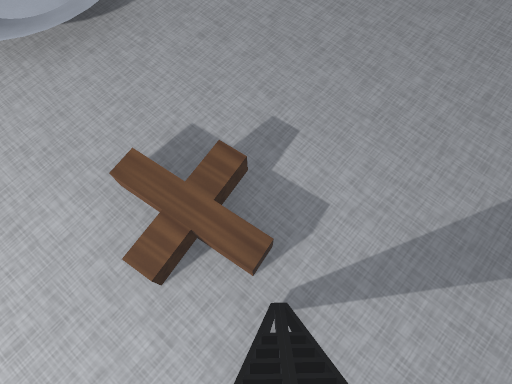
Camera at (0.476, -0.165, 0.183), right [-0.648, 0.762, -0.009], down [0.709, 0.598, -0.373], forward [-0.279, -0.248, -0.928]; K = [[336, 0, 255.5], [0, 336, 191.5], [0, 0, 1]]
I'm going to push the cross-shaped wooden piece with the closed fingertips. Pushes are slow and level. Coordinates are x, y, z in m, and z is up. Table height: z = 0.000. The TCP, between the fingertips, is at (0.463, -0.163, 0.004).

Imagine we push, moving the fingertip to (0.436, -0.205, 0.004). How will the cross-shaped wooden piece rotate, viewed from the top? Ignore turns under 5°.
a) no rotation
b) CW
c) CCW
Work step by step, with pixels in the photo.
The push goes from (278, 308) to (250, 217).
In the photo, it goes mostly up.
The center of mass is at (191, 210).
The push's line passes right of the center of mass.
Pushing up, right of the center of mass, turns it counterclockwise.
Answer: c
